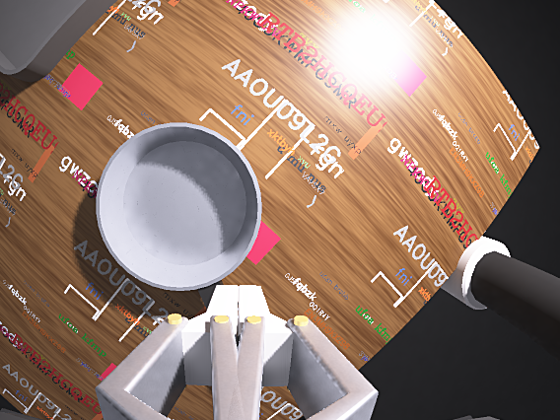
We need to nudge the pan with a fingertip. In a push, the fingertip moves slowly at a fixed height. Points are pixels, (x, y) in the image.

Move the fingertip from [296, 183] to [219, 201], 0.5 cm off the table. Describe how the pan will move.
It slides along with almost no turn.
